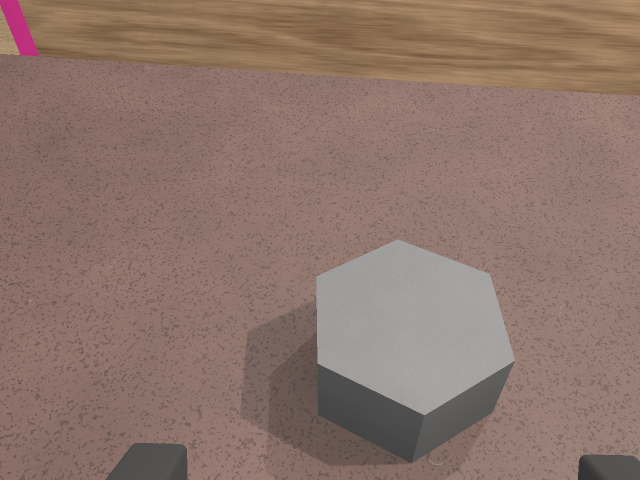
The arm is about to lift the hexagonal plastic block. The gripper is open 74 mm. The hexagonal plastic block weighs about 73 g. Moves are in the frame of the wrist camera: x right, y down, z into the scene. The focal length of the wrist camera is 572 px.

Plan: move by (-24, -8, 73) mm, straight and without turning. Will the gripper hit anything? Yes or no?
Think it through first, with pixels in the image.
Path of the gripper's tip: (380, 471) to (282, 353)
Height above the table: 61 mm to 14 mm
After 47 mm, a finger hits the hexagonal plastic block at (449, 399).
Answer: Yes

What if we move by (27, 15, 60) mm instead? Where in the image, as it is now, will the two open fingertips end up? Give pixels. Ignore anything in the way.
(325, 437) and (576, 443)

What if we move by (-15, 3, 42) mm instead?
(167, 414) and (446, 421)
